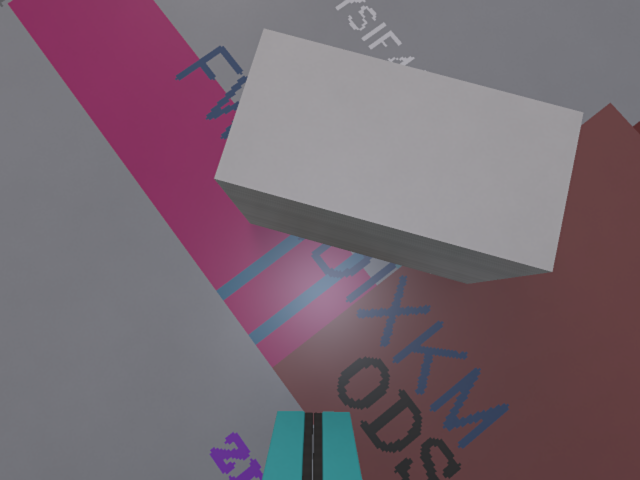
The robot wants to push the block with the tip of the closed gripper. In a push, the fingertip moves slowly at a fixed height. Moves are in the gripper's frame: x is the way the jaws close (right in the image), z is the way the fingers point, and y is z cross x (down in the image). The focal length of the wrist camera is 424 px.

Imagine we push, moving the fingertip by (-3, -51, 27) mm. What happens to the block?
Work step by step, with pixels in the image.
The push goes from (313, 431) to (306, 187).
In the image, it goes mostly up.
The center of mass is at (383, 178).
The push's line passes left of the center of mass.
Pushing up, left of the center of mass, turns it clockwise.
Answer: It slides, and turns clockwise by about 25° (seen from above).

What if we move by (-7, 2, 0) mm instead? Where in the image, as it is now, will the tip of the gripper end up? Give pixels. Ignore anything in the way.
(282, 437)

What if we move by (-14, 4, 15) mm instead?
(261, 399)
